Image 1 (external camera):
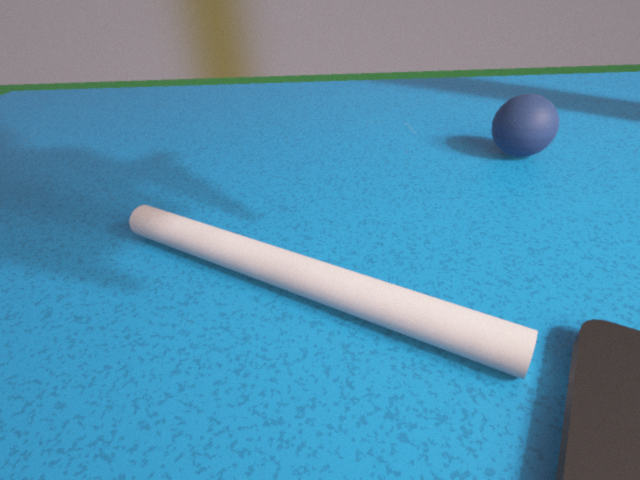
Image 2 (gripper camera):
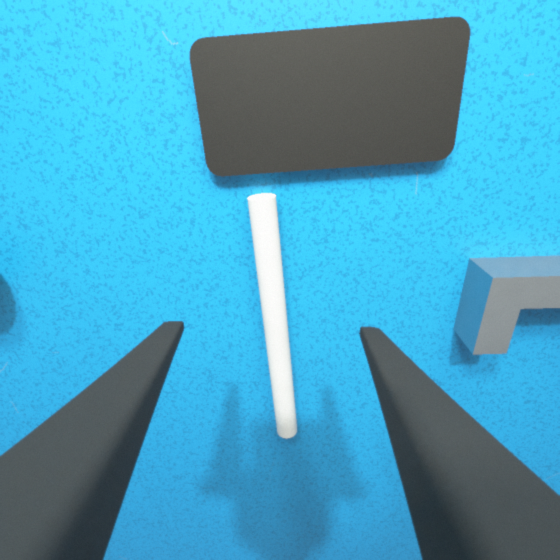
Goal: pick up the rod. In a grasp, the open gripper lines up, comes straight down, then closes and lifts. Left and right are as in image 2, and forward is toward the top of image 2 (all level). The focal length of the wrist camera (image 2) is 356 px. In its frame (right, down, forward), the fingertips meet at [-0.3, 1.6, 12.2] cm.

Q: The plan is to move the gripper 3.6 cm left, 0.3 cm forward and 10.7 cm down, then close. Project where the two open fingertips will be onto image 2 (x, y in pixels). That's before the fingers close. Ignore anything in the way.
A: [165, 222] and [265, 225]

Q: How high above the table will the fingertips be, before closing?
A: 0.6 cm

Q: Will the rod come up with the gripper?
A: No.

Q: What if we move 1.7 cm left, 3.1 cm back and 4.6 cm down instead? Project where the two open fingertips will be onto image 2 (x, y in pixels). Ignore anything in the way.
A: [180, 324] and [301, 328]

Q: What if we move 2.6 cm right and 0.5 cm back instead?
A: [260, 338] and [431, 343]

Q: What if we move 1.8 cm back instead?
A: [190, 366] and [354, 371]

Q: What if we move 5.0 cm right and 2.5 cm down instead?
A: [323, 289] and [470, 294]

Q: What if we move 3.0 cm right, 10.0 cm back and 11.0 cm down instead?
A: [275, 354] and [356, 356]

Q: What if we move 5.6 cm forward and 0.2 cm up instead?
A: [156, 151] and [382, 160]

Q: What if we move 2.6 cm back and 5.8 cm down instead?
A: [216, 303] and [332, 307]
